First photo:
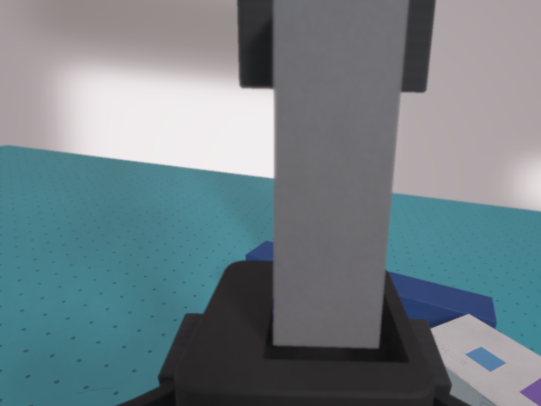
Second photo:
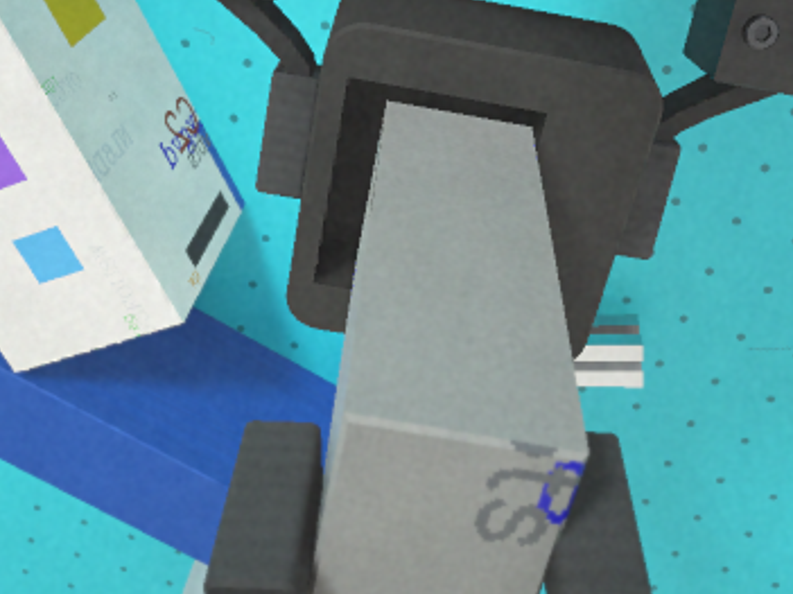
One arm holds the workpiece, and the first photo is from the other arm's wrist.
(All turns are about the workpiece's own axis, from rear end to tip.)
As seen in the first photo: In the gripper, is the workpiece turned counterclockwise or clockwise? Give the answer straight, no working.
clockwise

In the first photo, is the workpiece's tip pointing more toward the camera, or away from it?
away

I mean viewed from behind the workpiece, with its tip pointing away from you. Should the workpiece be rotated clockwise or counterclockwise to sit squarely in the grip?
counterclockwise
